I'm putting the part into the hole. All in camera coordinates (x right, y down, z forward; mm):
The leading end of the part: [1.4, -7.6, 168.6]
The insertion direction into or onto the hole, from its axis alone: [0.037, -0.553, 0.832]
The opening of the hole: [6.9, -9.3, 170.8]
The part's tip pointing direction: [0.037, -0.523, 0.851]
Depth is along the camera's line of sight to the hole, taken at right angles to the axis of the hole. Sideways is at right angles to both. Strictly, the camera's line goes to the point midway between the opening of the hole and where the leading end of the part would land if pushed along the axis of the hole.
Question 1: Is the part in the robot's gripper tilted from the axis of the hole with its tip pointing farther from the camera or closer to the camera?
Farther
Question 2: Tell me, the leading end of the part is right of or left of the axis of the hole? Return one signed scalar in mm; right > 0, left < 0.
-5
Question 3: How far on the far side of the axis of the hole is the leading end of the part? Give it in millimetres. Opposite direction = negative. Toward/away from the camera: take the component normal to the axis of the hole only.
0
